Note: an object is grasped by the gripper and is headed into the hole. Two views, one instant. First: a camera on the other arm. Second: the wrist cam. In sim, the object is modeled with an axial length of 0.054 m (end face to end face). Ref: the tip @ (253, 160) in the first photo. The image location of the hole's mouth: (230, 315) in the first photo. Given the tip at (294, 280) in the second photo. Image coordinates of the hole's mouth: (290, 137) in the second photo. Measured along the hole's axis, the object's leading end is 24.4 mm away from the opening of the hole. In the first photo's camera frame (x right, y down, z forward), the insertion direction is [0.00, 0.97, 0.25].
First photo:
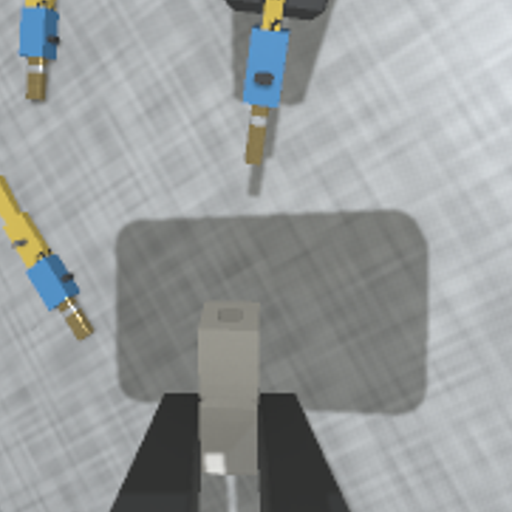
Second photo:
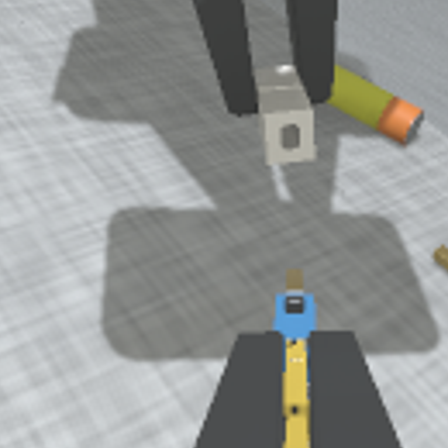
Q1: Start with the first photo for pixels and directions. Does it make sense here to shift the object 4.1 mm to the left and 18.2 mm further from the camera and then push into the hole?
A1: No. That move goes the wrong way. Swing the object's tail end 7° to the left and 7° further from the camera, pivoting on its tip. Roll it 3° anticlockwise, as seen from its tail end. Move the object 4.1 mm to the left and 18.2 mm nearer to the camera. Then push it straight in.
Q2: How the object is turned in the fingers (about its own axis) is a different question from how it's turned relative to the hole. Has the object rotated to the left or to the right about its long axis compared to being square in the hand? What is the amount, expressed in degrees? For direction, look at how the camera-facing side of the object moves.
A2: Can't tell exactly from this view: somewhere between 12° left and 26° right. A closer look or another angle would help.
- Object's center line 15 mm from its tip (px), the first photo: (263, 84)
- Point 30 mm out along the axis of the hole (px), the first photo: (230, 147)
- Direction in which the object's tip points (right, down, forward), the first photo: [-0.12, 0.92, 0.37]
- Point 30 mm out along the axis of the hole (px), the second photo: (312, 208)
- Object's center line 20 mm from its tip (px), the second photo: (295, 341)
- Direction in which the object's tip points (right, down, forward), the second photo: [-0.02, -0.23, 0.97]
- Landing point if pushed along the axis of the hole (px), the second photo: (279, 214)
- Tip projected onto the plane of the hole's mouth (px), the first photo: (252, 277)
